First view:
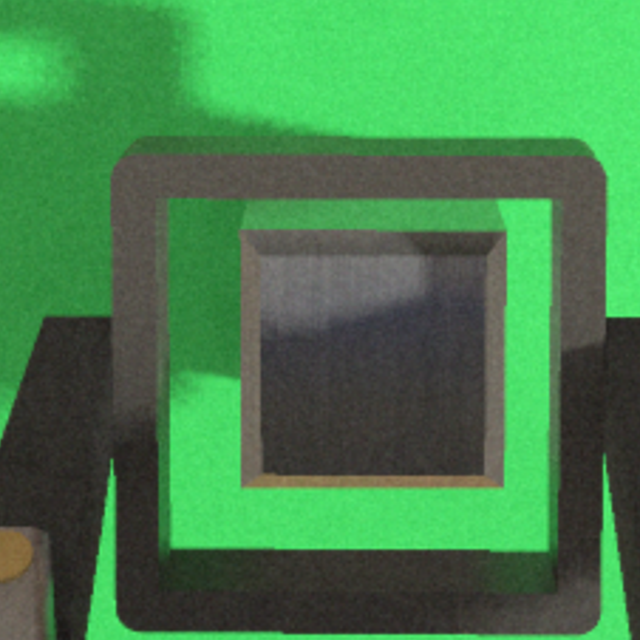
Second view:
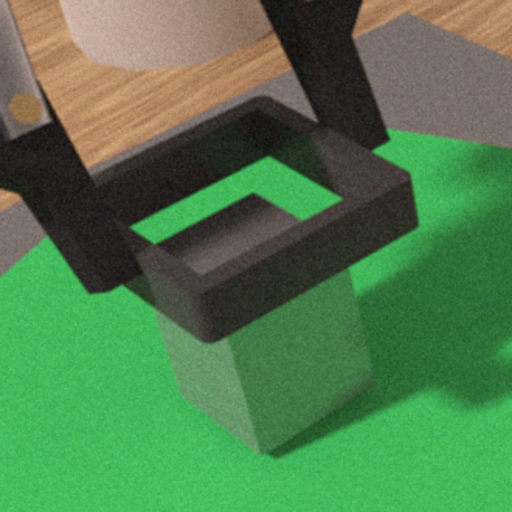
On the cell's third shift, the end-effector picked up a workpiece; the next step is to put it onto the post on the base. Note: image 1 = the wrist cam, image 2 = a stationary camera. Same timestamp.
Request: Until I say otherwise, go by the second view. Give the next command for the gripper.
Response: It's lined up and straight, so push it straight on.
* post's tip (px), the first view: [373, 366]
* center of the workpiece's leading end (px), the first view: [359, 365]
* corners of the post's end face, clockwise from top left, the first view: [260, 256], [486, 256], [484, 475], [261, 474]
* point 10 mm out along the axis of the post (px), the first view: [374, 400]
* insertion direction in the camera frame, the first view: [0.01, -0.10, 0.99]
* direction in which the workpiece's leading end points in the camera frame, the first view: [0.02, -0.10, 1.00]
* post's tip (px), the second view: [237, 240]
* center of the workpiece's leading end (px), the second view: [244, 235]
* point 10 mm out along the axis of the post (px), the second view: [223, 189]
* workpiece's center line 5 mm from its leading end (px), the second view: [237, 210]
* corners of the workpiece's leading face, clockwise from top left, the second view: [64, 245], [273, 140], [424, 225], [209, 348]
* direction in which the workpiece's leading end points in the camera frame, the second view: [0.06, 0.77, 0.63]
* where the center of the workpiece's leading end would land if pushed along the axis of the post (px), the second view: [244, 237]
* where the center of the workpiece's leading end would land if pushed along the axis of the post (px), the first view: [359, 364]
